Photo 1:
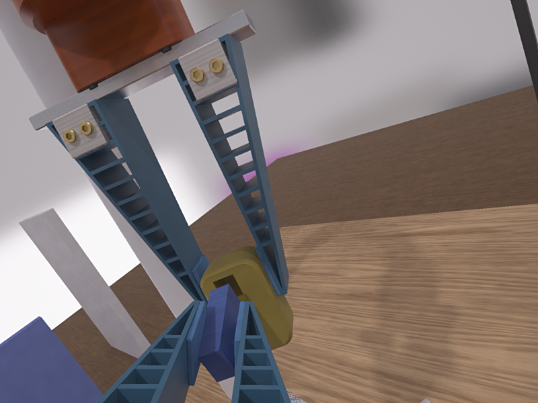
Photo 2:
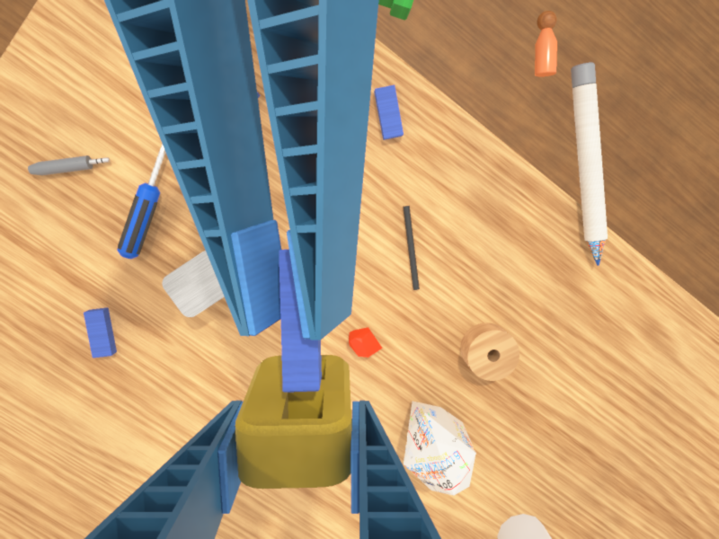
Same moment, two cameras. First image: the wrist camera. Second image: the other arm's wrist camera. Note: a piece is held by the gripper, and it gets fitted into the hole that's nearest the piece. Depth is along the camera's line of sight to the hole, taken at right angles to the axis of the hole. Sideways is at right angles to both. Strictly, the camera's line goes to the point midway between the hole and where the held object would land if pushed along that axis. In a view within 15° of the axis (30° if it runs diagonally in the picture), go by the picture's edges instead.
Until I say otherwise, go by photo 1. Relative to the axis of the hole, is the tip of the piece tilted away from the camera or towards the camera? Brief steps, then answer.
If it were straight, the piece would be seen about 33° from end-on
It's seen about 41° from end-on
Its rear end leans 41 - 33 = 8° away from the camera, so its tip points towards the camera
=> towards

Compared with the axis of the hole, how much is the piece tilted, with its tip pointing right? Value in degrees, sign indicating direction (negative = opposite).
-9

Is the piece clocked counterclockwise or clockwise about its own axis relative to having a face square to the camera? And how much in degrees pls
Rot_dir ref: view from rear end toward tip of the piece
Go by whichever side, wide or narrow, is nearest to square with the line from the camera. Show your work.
Across its tip, its midline runs from [218, 302] to [236, 295]
Square to the camera, that would run from [217, 297] to [238, 299]
So it's rolled about 35° counterclockwise
=> counterclockwise, 35°

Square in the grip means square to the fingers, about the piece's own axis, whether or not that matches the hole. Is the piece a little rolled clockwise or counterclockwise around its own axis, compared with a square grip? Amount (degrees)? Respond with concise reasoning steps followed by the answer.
Across its tip, its midline runs from [218, 302] to [236, 295]
Square in the fingers, that would run from [217, 298] to [238, 298]
So it's rolled about 27° counterclockwise
=> counterclockwise, 27°
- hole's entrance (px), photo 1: [230, 292]
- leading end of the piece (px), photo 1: [227, 298]
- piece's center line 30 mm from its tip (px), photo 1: [219, 355]
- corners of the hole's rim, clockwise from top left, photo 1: [212, 282], [232, 274], [248, 303], [228, 310]
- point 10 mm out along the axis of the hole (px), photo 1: [225, 304]
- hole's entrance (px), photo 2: [304, 403]
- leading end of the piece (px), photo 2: [303, 384]
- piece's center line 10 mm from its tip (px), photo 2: [302, 346]
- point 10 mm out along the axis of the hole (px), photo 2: [303, 368]
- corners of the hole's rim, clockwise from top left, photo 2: [287, 390], [324, 390], [322, 418], [281, 419]
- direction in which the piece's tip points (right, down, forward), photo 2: [0.03, 1.00, 0.02]
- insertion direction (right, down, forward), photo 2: [0.00, 0.97, 0.22]
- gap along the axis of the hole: 5.5 mm
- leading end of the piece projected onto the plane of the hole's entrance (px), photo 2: [303, 404]
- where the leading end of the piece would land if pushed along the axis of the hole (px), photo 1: [230, 292]
